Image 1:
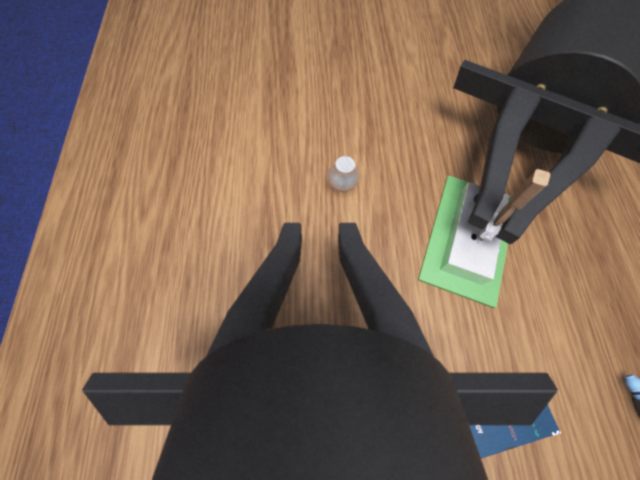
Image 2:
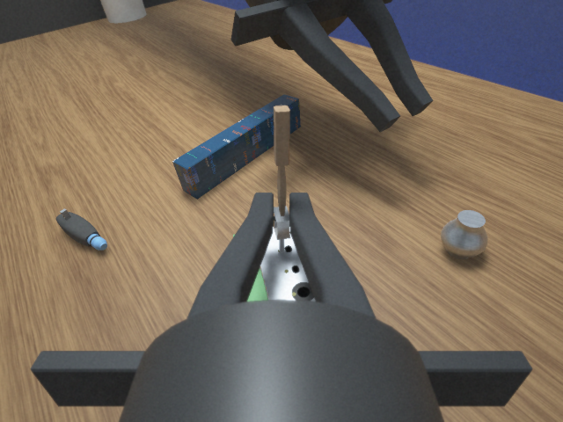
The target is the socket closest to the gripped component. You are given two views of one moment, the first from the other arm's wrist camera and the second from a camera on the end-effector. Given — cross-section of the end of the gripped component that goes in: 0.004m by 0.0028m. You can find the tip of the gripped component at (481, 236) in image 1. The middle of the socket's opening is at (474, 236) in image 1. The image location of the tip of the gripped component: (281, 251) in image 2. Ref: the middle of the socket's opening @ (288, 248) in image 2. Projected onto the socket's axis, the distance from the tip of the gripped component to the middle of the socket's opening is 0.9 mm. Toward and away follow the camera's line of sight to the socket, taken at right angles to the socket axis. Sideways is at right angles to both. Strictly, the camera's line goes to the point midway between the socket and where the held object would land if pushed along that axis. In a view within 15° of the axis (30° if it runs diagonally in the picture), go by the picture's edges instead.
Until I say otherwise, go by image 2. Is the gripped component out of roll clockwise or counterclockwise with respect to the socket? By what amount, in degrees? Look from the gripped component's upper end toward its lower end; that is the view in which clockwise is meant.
Unclear from this view: somewhere between 25 degrees clockwise and 16 degrees counterclockwise. I'd look again from closer, or from another side.
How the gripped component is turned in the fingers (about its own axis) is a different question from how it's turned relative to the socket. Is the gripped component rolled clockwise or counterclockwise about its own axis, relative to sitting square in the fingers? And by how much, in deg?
Hard to tell from this view: probably between 3 degrees clockwise and 37 degrees counterclockwise. A closer look or another angle would help.
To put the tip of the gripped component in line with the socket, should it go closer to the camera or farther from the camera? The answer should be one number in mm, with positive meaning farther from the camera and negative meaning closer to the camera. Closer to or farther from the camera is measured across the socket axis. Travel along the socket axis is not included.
2
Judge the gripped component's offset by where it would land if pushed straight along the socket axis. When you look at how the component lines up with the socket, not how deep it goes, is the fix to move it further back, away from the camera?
Yes
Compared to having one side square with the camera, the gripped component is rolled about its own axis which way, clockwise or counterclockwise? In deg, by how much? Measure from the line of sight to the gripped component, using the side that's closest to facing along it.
Can't tell exactly from this view: somewhere between 2 degrees counterclockwise and 42 degrees counterclockwise. I'd look again from closer, or from another side.
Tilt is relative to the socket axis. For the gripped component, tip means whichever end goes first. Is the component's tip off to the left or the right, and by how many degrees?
The left, 6°
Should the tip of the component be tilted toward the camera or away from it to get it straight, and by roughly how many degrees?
Away from the camera, 7°
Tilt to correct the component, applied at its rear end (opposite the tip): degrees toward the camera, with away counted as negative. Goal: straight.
7°
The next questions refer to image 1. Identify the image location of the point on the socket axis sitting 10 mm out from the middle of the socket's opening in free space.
(481, 230)
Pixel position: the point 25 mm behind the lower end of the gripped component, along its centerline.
(496, 222)
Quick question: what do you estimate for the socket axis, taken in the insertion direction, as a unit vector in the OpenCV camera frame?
[-0.02, 0.38, 0.93]
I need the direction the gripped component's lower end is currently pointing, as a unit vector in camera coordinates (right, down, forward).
[0.12, 0.32, 0.94]
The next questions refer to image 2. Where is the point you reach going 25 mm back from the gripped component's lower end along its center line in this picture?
(281, 211)
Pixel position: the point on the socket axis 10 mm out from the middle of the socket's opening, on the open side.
(287, 235)
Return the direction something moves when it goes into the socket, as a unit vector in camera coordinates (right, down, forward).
[0.09, 0.73, 0.68]
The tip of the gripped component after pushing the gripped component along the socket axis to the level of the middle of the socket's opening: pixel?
(281, 252)
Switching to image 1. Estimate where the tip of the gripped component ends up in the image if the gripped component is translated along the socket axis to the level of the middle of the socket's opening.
(480, 237)
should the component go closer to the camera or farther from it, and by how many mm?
closer to the camera, 3 mm
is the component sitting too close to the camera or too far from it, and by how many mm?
too far from the camera, 3 mm
